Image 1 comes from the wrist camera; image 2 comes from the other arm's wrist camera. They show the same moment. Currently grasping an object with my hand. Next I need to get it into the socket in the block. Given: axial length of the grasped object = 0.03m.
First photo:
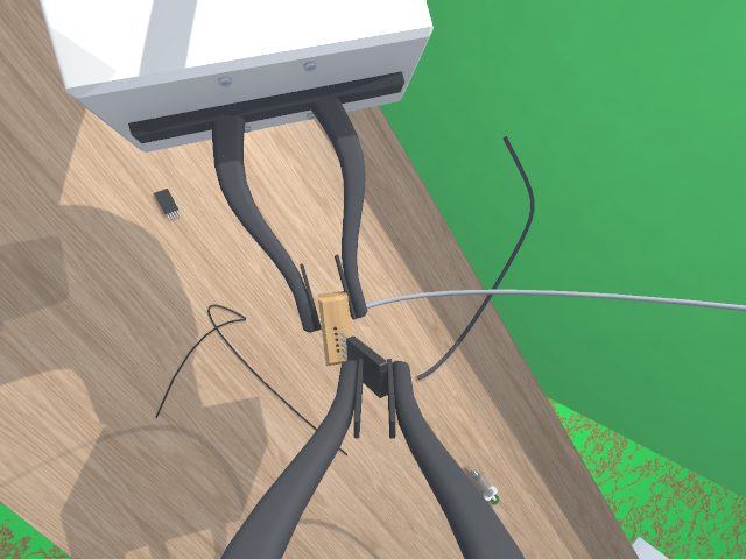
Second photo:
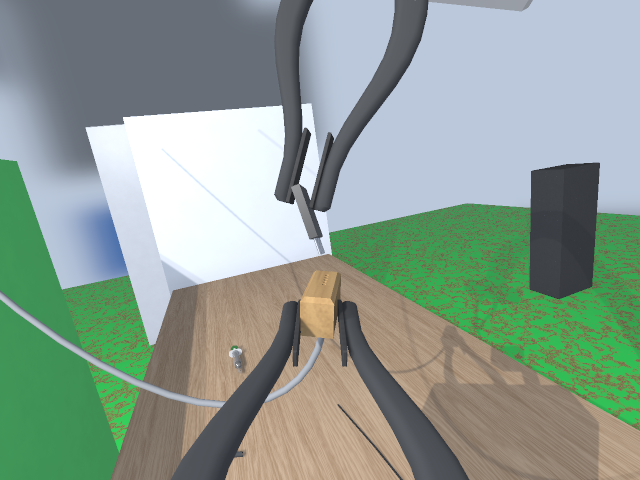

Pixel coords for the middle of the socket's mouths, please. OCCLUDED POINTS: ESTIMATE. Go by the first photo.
(336, 340)

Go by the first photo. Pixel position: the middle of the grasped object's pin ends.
(341, 344)

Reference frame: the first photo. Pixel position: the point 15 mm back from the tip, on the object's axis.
(361, 361)

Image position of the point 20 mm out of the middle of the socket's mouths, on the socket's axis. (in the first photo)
(340, 353)

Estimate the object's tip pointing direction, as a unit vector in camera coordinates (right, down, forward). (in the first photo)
[-0.55, -0.27, 0.79]

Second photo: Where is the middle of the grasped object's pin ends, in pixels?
(322, 254)

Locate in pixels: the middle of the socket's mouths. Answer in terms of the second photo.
(325, 279)

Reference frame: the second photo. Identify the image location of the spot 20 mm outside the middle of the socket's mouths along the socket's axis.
(326, 234)

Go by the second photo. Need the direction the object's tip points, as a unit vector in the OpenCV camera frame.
[0.33, 0.94, -0.04]

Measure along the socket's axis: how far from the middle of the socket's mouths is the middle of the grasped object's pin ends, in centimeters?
1.18 cm

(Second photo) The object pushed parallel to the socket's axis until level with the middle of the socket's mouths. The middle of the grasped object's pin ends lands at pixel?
(321, 280)

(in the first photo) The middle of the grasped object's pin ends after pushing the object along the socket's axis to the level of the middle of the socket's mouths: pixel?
(339, 337)

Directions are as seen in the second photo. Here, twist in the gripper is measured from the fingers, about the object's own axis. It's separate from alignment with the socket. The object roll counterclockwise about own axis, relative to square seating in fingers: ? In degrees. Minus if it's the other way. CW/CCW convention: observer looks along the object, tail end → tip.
3

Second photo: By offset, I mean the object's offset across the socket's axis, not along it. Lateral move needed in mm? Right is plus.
1.6 mm

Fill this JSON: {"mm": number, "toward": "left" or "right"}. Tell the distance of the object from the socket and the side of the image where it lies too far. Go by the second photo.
{"mm": 1.6, "toward": "left"}

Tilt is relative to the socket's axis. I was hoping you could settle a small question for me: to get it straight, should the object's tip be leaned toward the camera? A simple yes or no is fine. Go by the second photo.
No

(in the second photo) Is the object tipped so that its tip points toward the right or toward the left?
Its tip points toward the right.

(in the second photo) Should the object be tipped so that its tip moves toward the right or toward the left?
Its tip should move toward the left.
